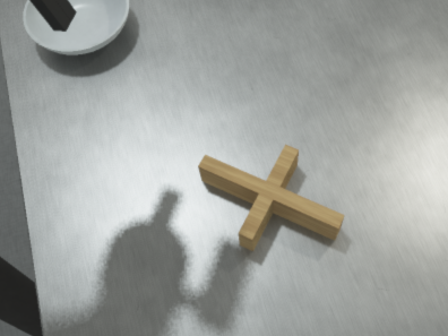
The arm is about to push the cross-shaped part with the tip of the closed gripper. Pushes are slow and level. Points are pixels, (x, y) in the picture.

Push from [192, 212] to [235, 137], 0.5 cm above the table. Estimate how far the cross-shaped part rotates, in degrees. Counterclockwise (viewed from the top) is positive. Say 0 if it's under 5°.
-41
